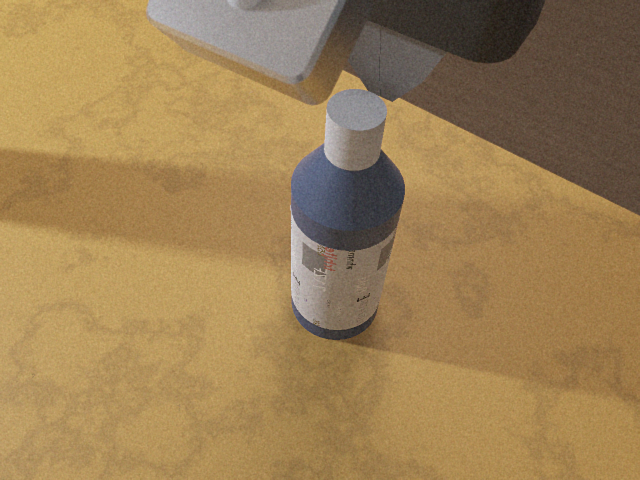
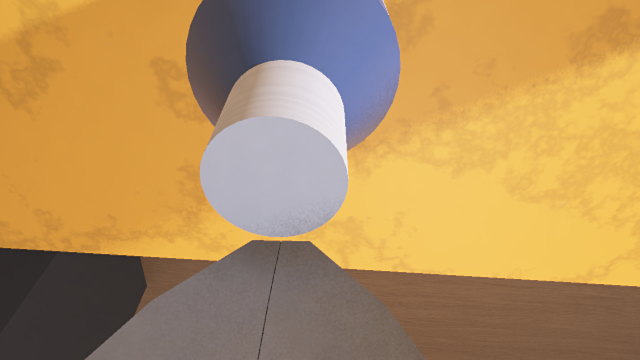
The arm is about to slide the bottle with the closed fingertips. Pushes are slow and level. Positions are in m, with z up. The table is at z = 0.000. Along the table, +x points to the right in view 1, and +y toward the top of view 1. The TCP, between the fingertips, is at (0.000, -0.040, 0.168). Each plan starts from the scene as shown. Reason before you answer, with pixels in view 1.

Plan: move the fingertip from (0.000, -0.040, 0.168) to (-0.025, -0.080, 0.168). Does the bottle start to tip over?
Center of mass: (341, 240)
Path: (386, 90) to (336, 148)
The push is 0.168 m up, and the edge of the base is 0.031 m past the center of mass.
Tipping takes table friction over about 0.2, and most tables have more.
Answer: Yes

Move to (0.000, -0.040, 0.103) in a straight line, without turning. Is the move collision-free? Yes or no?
Path of the gripper's tip: (386, 90) to (372, 176)
Height above the table: 0.168 m to 0.103 m
After 0.032 m, a finger hits the bottle at (369, 91).
Answer: No
